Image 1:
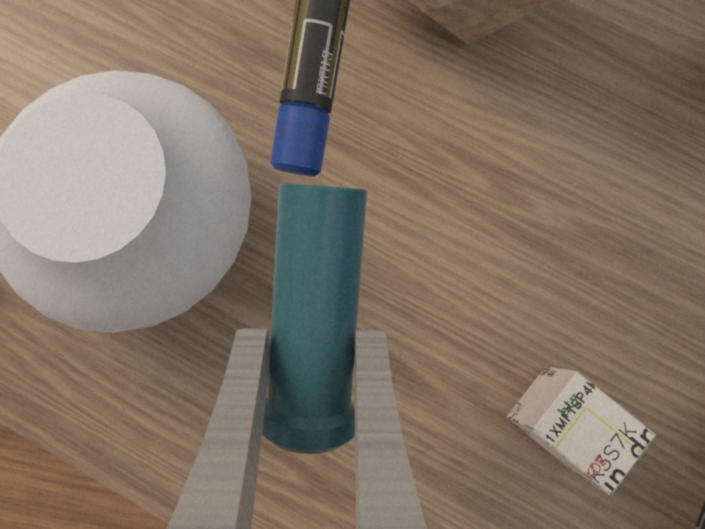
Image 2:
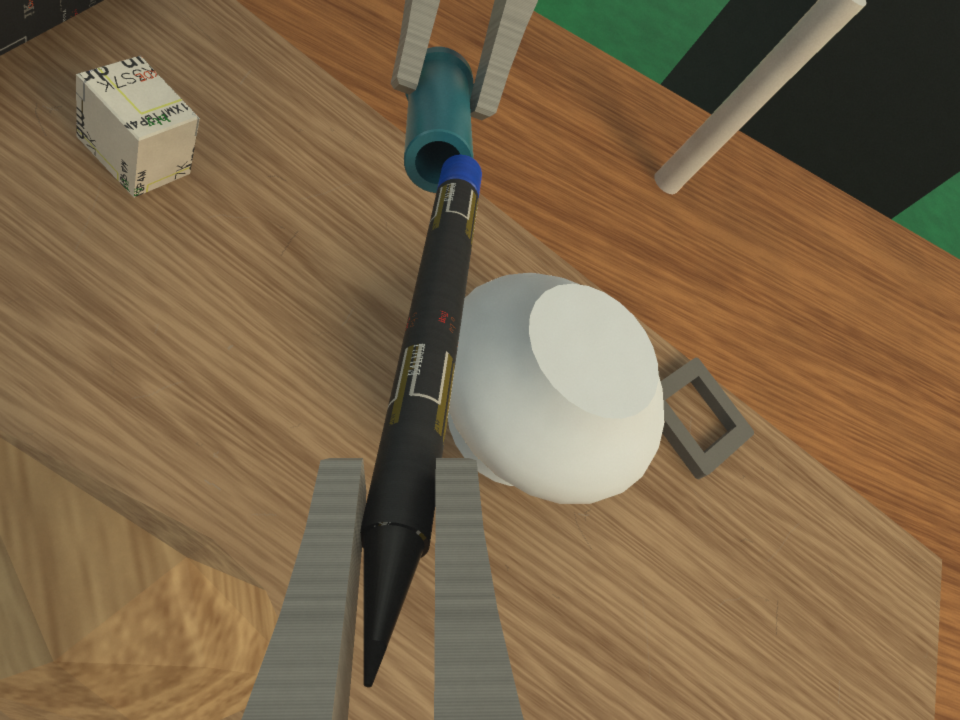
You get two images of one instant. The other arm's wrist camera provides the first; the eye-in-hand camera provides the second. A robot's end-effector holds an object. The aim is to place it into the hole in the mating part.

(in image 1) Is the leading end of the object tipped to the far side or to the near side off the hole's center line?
Near side
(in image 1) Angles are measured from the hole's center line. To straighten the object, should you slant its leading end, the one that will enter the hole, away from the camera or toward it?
away
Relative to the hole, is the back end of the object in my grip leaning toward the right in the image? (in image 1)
Yes
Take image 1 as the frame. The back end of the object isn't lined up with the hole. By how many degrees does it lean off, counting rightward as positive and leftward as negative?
+6°
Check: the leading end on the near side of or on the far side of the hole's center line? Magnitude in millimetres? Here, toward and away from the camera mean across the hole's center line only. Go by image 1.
Near side, 0.7 mm
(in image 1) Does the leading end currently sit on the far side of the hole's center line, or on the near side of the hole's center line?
Near side
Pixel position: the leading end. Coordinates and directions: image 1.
(294, 172)
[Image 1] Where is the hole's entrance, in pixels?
(323, 186)
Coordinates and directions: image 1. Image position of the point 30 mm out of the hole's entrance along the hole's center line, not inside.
(334, 21)
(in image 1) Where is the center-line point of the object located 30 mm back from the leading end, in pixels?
(321, 9)
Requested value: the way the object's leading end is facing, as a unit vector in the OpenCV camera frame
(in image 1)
[-0.17, 0.98, 0.10]
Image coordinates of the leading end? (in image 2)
(461, 171)
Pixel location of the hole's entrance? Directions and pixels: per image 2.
(438, 163)
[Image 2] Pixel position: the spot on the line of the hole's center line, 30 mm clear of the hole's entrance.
(438, 232)
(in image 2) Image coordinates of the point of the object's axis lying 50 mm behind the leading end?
(438, 300)
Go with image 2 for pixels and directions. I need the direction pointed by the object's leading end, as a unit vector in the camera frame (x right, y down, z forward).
[0.08, -0.68, 0.73]
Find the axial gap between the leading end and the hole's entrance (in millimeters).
2.1 mm
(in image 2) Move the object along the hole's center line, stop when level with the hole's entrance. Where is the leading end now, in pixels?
(461, 167)
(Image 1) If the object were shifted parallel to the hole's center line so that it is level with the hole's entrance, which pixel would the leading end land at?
(294, 184)
